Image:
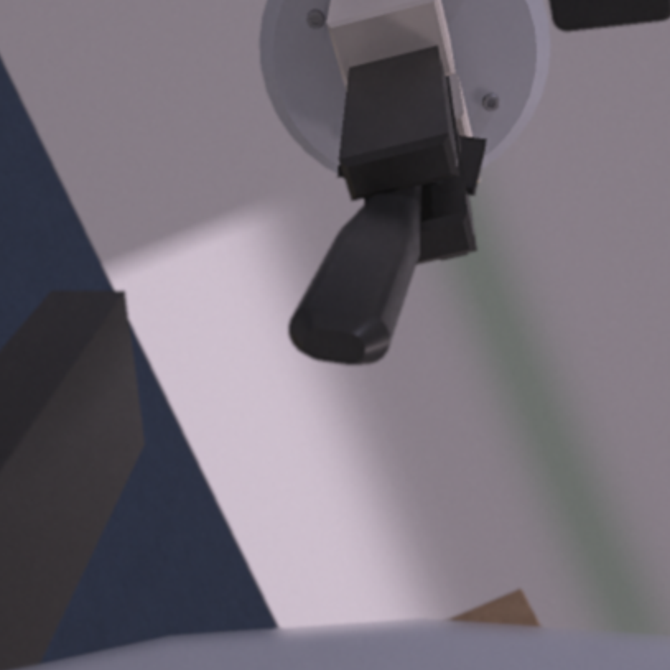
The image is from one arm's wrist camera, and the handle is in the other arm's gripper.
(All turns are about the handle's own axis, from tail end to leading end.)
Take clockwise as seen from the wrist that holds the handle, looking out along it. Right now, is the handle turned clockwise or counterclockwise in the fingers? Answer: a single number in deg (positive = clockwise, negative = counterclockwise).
-19
